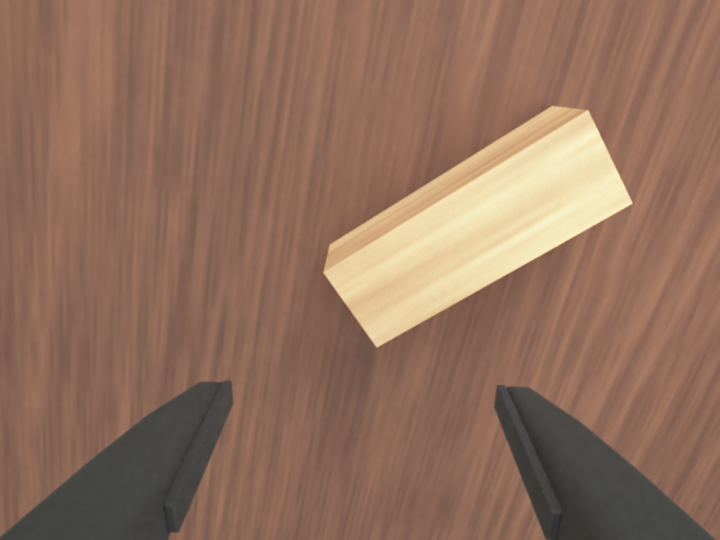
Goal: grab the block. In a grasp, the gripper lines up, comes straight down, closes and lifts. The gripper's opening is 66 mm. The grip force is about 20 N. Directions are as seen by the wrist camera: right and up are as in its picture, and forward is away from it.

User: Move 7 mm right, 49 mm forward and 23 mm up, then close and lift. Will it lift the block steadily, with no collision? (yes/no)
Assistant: no
